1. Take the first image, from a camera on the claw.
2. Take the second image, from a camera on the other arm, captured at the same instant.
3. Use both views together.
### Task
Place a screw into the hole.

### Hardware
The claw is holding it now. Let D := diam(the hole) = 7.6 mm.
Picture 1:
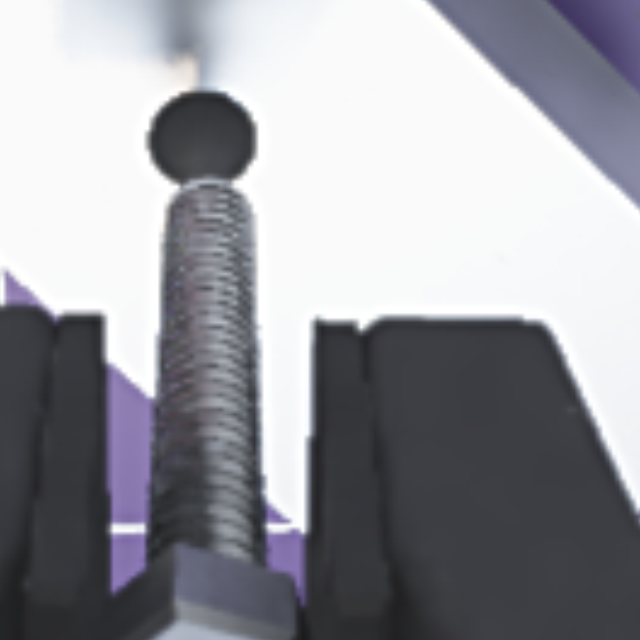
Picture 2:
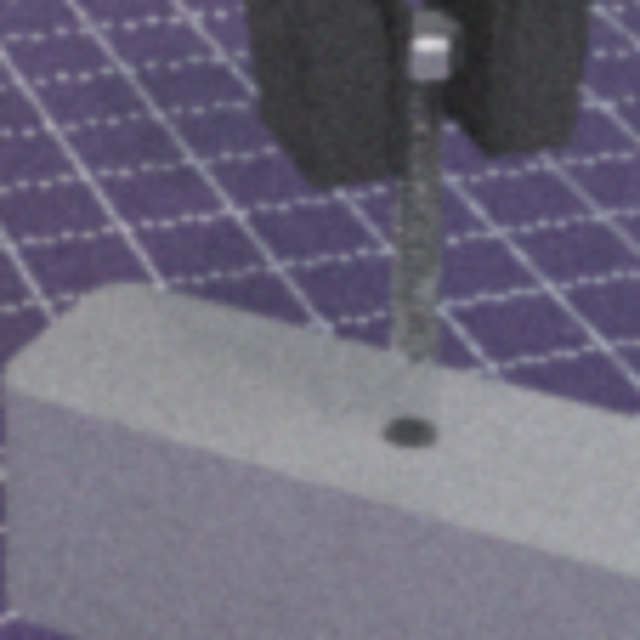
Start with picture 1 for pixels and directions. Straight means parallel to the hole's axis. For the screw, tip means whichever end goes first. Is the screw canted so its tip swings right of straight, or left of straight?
Right
